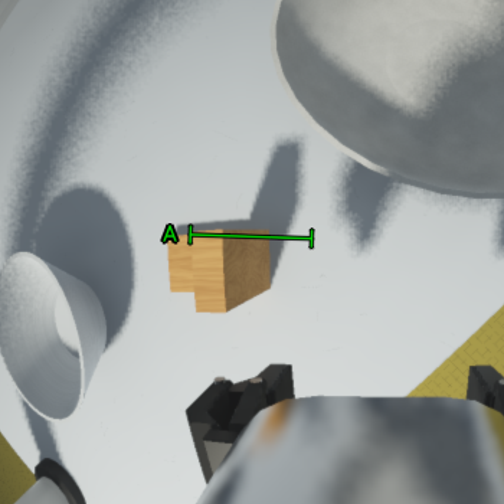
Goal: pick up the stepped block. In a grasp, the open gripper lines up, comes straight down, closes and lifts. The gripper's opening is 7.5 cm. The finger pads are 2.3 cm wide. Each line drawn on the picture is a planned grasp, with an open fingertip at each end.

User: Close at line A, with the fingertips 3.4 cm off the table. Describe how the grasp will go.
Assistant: It's held firmly, and lifts cleanly.
